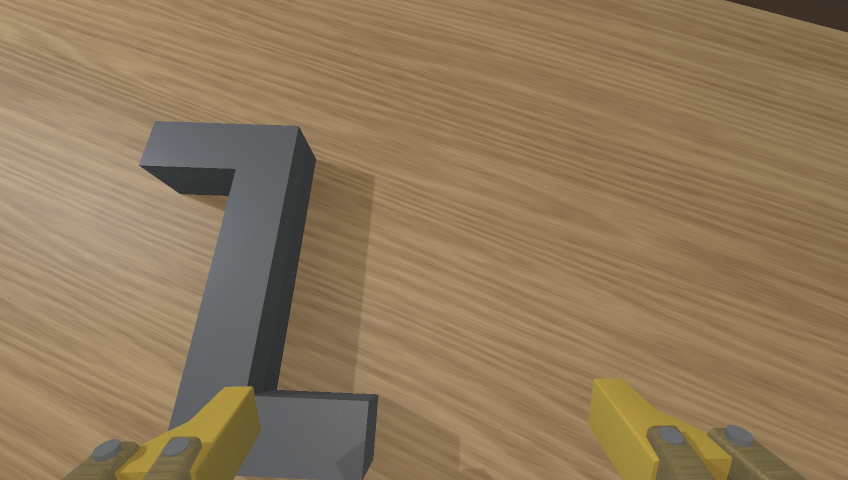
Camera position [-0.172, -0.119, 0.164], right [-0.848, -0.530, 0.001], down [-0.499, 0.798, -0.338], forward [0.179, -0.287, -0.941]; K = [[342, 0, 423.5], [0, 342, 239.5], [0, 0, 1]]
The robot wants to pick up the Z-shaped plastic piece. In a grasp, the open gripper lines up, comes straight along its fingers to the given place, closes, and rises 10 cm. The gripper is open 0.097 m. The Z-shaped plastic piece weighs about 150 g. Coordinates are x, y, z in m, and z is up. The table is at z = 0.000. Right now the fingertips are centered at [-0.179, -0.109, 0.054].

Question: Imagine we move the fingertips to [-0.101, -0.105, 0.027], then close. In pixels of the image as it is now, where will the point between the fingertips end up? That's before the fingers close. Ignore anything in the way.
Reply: [255, 292]

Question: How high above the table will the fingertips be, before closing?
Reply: 0.027 m

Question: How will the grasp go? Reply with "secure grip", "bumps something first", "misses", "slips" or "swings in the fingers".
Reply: secure grip

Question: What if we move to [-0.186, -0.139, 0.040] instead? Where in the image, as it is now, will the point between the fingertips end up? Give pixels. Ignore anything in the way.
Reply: [487, 333]

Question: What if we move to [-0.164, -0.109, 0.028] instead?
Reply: [390, 374]

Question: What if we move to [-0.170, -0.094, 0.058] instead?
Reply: [366, 438]
